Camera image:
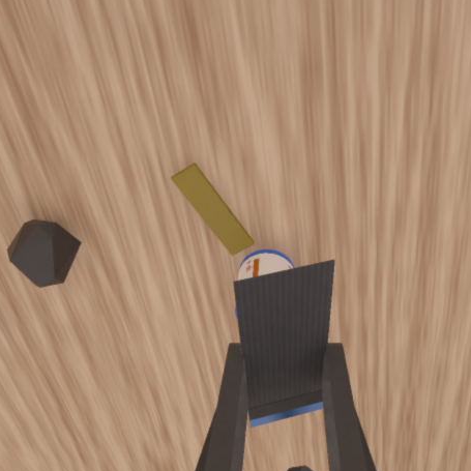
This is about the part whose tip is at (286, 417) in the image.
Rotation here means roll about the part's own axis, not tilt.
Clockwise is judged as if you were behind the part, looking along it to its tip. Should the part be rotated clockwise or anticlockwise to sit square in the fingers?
clockwise

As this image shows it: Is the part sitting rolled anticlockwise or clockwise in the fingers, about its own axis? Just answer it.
anticlockwise

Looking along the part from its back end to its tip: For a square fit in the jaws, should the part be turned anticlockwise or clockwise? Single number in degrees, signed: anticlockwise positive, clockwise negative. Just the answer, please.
-16.3

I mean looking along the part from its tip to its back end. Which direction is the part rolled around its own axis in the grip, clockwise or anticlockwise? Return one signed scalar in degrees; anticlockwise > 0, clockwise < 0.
-16.3
